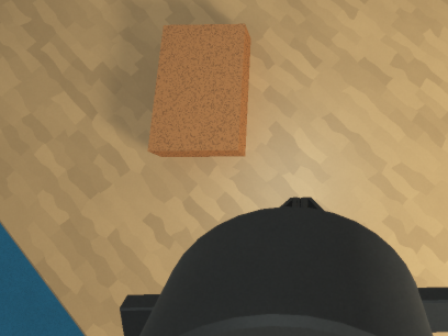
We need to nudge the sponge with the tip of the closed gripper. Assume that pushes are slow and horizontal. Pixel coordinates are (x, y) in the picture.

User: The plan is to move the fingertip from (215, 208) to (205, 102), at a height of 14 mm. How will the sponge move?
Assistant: It slides along with almost no turn.
